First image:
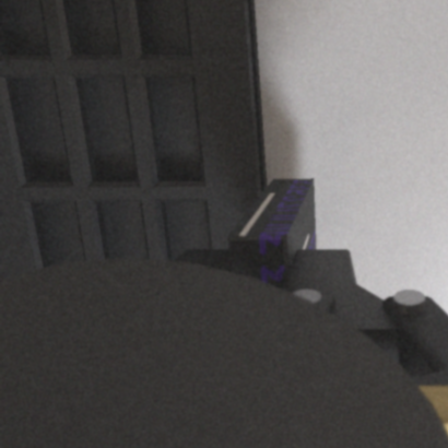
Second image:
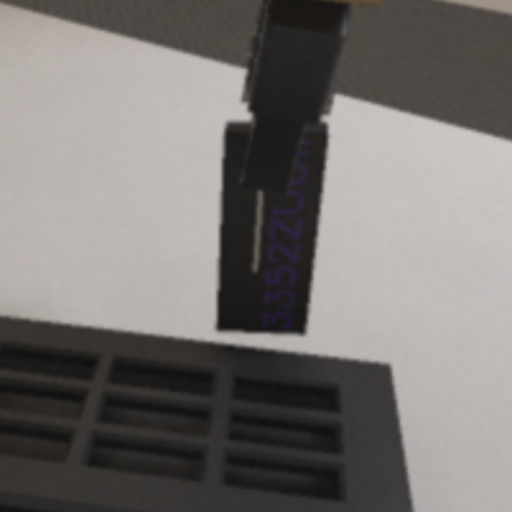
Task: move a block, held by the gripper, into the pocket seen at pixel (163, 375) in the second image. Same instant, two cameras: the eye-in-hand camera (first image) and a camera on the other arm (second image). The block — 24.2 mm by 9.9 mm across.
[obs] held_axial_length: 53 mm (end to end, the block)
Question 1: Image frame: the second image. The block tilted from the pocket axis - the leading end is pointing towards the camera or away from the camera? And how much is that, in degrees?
1.2° towards
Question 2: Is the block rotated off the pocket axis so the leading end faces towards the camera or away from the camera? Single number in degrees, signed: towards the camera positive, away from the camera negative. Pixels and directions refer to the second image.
1.2
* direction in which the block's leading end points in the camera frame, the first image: [-0.03, -0.25, 0.97]
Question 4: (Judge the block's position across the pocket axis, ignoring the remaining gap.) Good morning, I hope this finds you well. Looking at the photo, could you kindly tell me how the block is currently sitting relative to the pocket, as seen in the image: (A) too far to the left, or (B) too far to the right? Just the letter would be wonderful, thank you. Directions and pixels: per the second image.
B
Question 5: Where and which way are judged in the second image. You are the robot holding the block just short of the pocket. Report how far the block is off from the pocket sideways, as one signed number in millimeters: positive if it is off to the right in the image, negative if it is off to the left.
+23.6 mm
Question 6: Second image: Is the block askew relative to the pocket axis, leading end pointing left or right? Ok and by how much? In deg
5.0° right
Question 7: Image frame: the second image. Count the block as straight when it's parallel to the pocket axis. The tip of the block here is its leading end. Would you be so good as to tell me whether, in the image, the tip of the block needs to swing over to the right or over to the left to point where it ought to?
It needs to swing 5.0° over to the left.
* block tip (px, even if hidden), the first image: (296, 225)
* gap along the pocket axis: 1.2 mm
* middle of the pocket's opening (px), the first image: (173, 132)
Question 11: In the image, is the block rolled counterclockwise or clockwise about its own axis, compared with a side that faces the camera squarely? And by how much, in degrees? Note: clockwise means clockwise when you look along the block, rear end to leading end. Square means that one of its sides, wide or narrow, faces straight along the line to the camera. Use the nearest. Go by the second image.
0.4° counterclockwise
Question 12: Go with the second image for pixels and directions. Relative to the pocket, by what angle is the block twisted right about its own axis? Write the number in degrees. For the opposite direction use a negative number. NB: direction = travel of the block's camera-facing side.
0.0
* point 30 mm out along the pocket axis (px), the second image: (173, 265)
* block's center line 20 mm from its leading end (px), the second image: (266, 257)
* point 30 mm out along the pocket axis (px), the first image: (124, 162)
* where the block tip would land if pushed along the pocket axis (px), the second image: (260, 330)
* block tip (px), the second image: (261, 326)
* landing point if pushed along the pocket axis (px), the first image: (296, 223)
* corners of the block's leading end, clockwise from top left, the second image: (220, 316), (303, 320), (303, 335), (218, 331)
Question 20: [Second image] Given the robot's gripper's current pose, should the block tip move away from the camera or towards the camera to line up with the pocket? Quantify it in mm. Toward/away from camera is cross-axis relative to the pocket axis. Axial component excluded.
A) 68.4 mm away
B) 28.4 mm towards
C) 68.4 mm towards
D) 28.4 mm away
B
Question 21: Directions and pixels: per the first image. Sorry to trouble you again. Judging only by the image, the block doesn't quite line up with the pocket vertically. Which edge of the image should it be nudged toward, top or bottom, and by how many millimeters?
Top, 23.5 mm
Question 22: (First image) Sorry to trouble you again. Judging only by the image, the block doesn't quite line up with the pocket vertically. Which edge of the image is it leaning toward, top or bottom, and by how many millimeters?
Bottom, 23.5 mm
